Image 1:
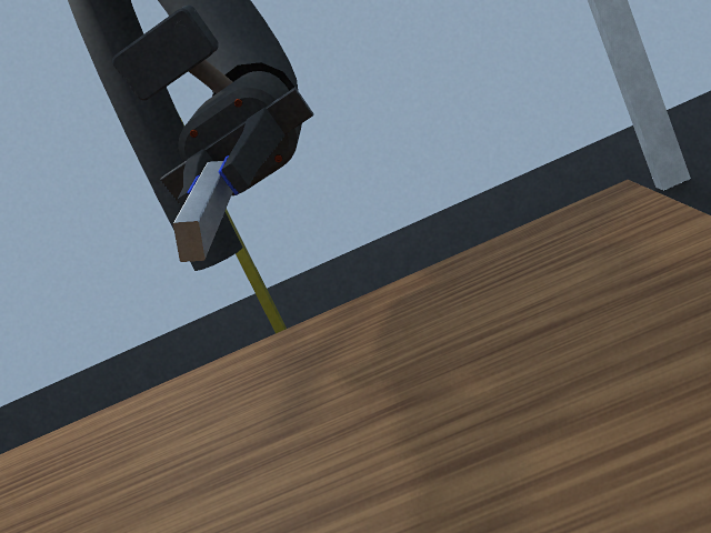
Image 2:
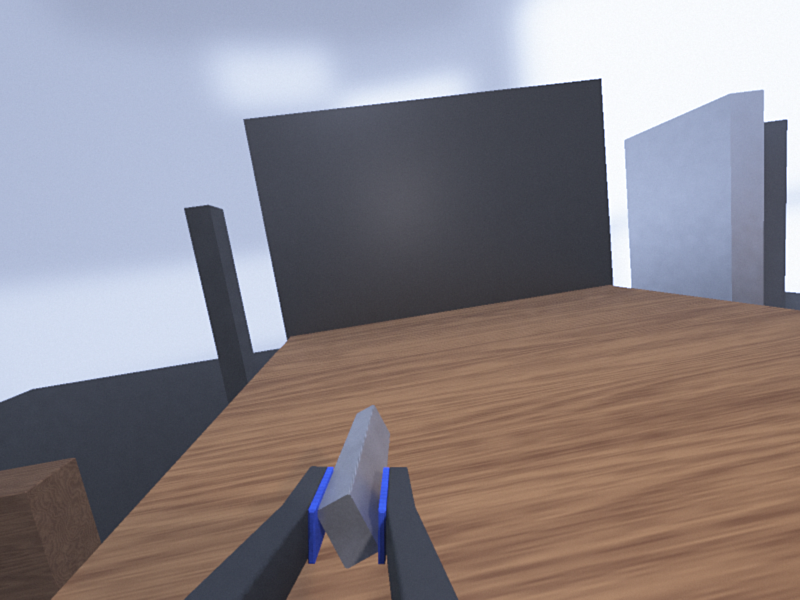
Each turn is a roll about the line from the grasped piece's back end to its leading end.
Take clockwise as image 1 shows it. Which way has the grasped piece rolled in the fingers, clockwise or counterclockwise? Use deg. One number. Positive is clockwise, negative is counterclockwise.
29
